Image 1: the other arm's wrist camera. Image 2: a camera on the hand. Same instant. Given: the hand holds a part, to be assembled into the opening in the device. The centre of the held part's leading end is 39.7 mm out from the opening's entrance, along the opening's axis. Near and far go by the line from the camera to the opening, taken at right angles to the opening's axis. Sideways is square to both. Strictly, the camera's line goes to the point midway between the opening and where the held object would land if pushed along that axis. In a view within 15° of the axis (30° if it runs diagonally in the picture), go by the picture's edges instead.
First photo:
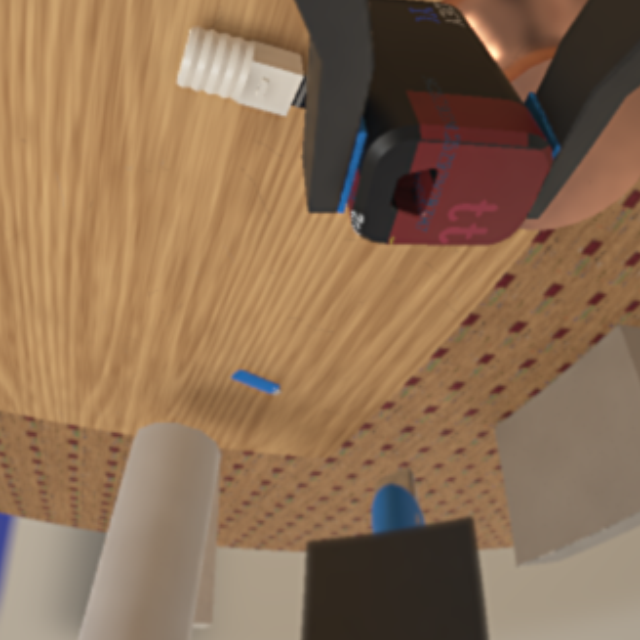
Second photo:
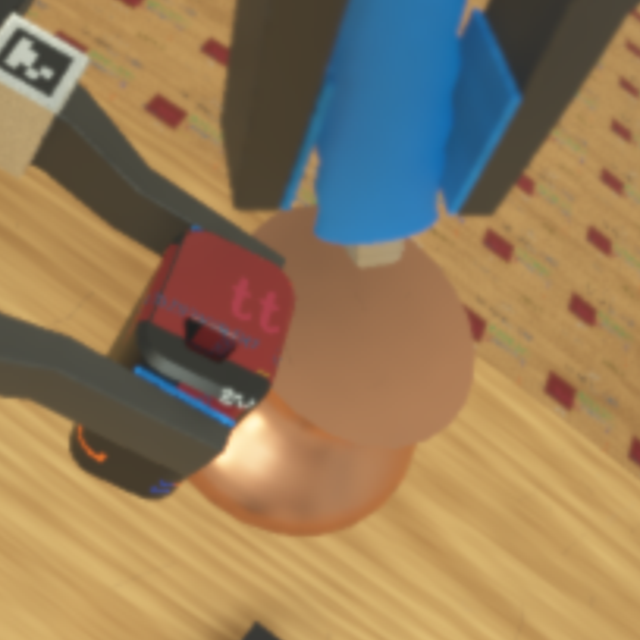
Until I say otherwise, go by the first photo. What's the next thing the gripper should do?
Tilt the part's rear end 26° away from the viewer, pivoting on its tip. Turn it 22° clockwise, as seen from its rear end. Move the part 10 mm to the right and 5 mm toward the viewer. Then push it straight in.
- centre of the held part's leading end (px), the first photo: (396, 488)
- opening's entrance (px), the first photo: (413, 193)
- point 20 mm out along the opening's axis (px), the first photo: (446, 306)
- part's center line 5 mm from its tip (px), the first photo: (398, 521)
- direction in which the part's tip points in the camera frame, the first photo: [0.18, -0.39, 0.91]
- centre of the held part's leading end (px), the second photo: (374, 252)
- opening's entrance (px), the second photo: (208, 340)
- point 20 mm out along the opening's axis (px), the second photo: (260, 269)
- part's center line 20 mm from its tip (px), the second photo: (382, 141)
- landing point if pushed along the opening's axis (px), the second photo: (244, 400)
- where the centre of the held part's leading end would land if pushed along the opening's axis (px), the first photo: (355, 232)

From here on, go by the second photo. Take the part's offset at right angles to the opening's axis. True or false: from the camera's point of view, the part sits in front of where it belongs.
True
